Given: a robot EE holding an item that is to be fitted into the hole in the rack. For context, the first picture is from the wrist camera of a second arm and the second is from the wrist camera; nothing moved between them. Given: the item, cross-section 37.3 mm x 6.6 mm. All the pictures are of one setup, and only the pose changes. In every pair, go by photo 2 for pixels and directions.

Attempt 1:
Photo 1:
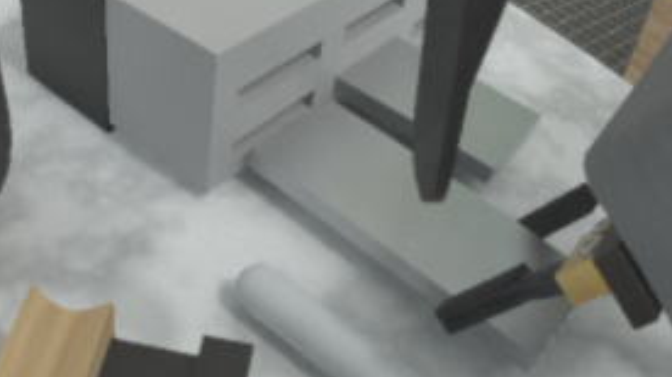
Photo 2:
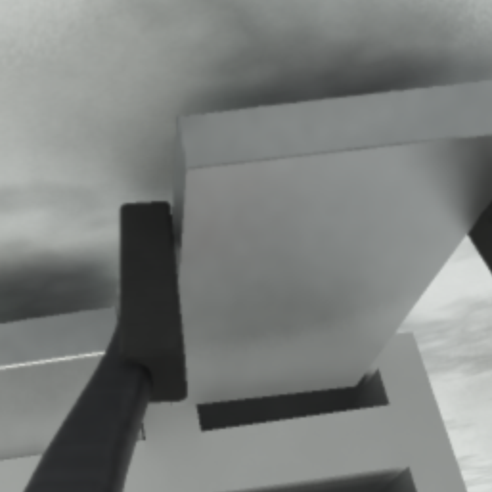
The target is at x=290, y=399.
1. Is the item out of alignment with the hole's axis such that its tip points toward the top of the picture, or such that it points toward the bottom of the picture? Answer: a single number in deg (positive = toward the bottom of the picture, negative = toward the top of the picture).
0
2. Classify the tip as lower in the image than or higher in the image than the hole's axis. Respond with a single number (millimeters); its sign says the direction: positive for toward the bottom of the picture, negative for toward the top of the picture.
-3.2
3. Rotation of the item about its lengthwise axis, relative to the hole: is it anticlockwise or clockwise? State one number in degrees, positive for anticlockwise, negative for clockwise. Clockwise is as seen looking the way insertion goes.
-1
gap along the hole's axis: 2.9 mm

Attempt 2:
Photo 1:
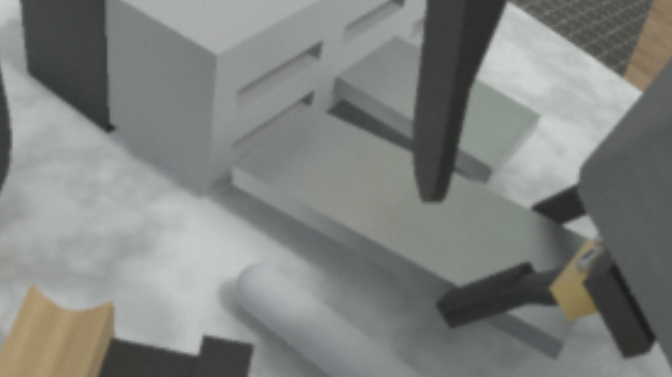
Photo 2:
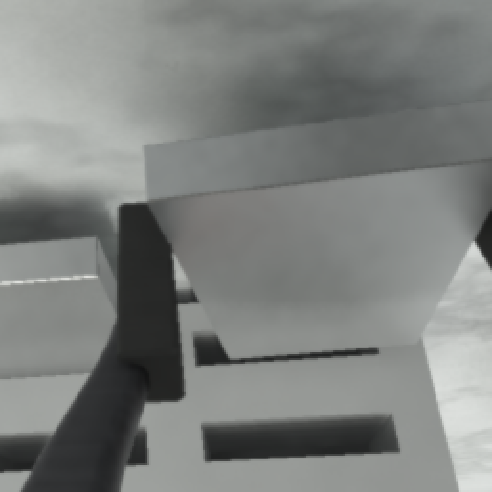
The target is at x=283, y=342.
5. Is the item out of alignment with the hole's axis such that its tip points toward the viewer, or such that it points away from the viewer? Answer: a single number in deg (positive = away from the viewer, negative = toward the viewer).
+5
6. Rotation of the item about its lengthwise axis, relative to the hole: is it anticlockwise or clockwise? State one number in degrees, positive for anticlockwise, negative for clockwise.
0
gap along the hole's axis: 5.0 mm

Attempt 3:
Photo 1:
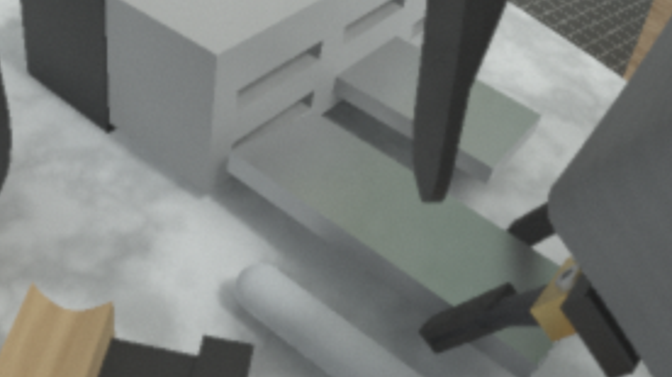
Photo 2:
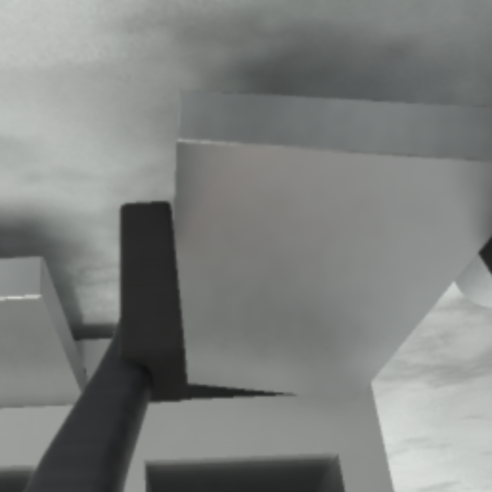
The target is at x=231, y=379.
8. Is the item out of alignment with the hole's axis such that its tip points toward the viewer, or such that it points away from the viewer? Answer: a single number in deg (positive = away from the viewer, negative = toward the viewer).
+1
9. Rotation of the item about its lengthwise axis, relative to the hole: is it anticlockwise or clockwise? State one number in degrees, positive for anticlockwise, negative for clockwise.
-8
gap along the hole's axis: 4.1 mm
